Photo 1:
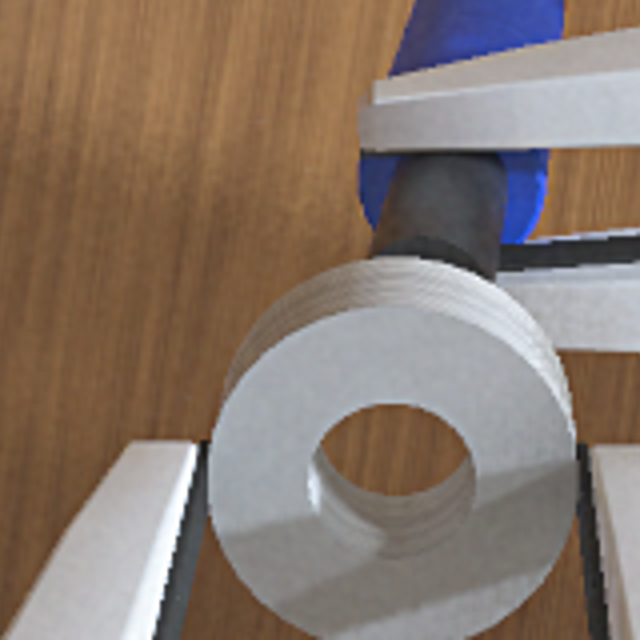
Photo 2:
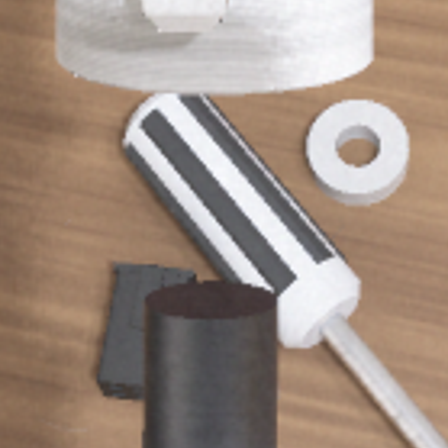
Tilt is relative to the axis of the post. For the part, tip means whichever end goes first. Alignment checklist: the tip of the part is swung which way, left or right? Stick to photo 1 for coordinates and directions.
left
